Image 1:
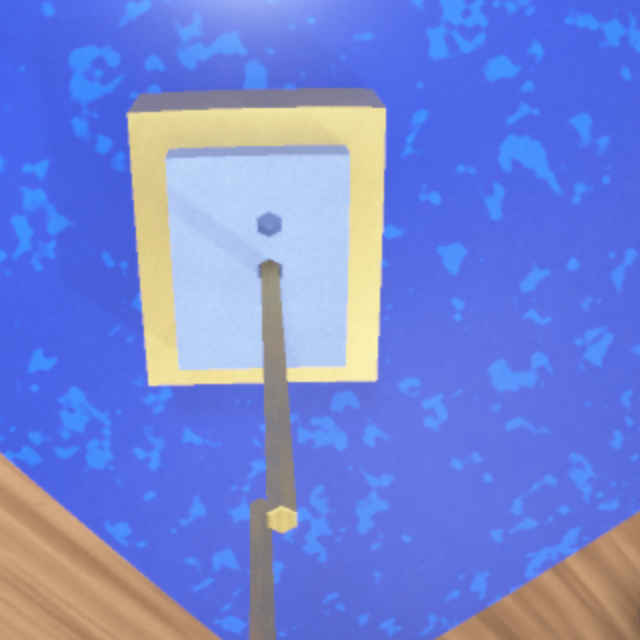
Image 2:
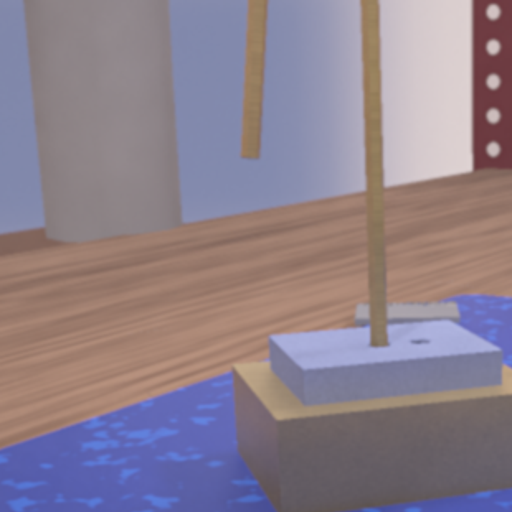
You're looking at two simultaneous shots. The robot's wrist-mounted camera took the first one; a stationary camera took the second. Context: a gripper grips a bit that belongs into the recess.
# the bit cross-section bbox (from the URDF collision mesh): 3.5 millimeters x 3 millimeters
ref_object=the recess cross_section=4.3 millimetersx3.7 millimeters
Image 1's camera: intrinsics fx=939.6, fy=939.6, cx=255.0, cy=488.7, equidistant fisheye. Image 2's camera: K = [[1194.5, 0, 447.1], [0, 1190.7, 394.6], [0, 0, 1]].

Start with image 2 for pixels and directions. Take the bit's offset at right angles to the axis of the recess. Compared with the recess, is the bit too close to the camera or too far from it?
Too close
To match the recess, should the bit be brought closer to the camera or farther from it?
Farther
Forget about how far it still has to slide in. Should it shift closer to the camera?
No
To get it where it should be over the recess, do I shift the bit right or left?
right
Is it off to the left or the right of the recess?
left
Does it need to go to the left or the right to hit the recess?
right
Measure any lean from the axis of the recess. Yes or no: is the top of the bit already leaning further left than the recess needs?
no
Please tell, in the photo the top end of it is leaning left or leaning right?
right
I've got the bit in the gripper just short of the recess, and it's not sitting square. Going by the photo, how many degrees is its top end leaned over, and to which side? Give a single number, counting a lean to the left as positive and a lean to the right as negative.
-6°
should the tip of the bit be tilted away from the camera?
yes
